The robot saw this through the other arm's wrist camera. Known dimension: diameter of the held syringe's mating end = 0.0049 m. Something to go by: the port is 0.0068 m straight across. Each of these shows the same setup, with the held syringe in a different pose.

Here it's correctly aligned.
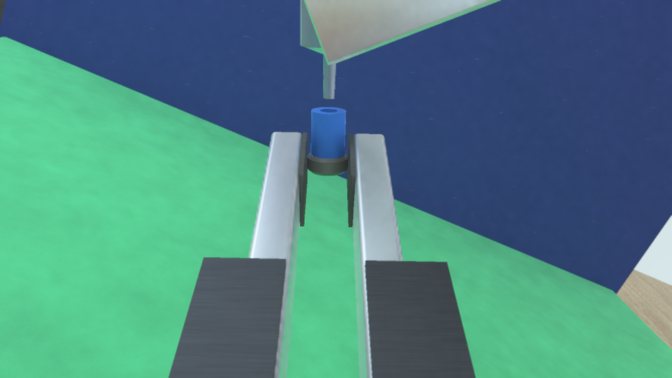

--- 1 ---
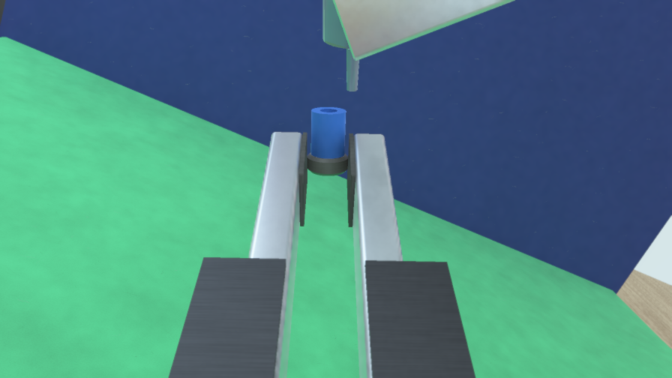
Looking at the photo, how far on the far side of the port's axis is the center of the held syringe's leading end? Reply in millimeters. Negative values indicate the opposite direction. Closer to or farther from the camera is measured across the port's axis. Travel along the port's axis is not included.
0
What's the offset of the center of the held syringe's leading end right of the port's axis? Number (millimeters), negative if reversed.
+9
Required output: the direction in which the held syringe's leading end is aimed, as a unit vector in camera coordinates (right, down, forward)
[0.00, 0.83, 0.56]
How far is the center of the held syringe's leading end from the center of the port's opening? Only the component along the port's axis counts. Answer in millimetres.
8 mm

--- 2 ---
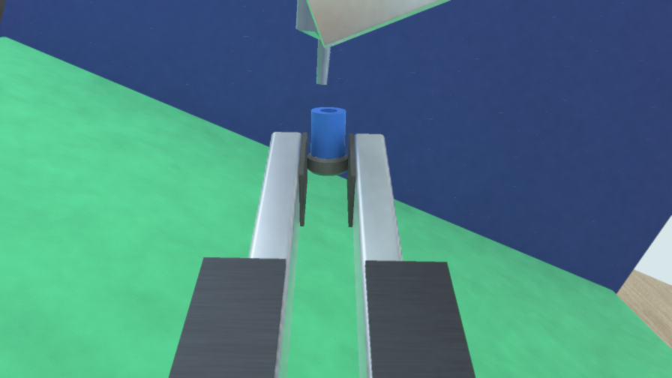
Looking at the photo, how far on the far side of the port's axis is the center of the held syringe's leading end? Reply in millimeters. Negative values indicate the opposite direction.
+2
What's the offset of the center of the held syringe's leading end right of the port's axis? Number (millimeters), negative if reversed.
-3
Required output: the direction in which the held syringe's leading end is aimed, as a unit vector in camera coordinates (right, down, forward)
[-0.08, 0.94, 0.34]
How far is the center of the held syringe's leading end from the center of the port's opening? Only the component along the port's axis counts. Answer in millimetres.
10 mm

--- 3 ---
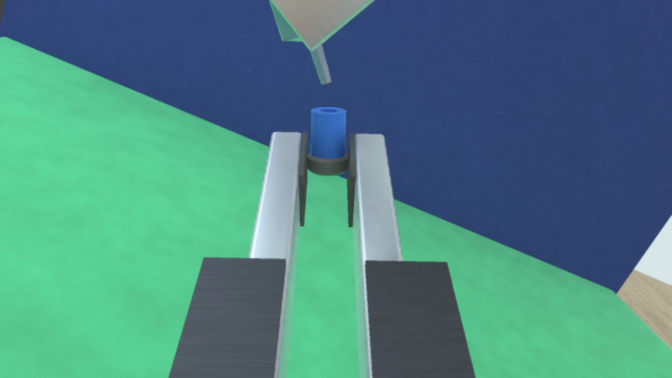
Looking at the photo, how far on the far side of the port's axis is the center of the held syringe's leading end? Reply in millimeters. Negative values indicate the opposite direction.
-2
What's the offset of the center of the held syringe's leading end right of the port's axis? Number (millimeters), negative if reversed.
-1
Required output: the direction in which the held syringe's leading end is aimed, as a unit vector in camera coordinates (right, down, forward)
[0.29, 0.89, 0.36]
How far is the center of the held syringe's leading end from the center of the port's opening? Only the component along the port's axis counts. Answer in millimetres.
11 mm

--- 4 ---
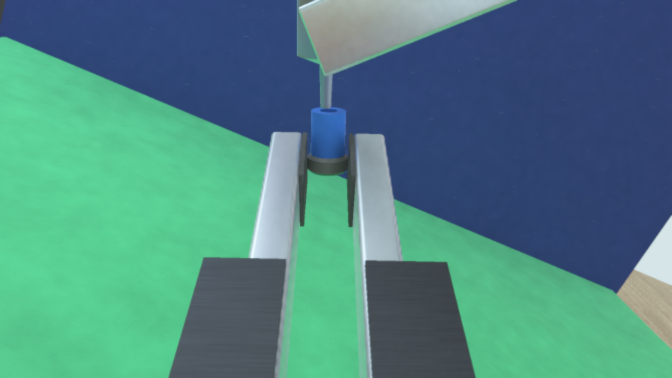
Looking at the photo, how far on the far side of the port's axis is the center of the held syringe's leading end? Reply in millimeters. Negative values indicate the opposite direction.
0
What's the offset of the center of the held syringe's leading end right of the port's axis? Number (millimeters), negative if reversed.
-1
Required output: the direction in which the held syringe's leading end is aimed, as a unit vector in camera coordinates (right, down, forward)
[-0.02, 0.93, 0.36]
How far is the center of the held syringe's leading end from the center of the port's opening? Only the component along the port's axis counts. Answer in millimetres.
1 mm

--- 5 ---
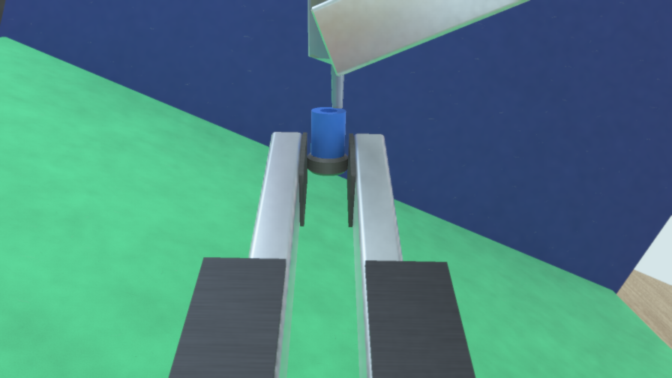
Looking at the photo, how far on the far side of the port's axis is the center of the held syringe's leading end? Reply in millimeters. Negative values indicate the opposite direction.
0
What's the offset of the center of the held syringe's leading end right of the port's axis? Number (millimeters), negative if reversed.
+3
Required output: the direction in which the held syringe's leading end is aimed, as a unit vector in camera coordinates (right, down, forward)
[0.00, 0.94, 0.35]
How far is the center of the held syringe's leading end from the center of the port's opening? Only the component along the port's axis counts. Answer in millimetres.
1 mm

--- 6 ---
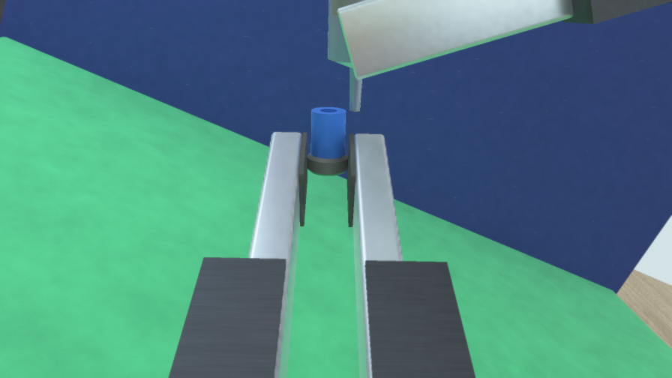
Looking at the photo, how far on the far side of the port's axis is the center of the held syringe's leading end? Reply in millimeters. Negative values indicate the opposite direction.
+1
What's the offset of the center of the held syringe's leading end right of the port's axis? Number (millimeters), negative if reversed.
+10
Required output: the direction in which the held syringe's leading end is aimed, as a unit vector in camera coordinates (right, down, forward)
[-0.03, 0.93, 0.36]
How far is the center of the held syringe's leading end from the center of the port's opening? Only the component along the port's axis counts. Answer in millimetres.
0 mm
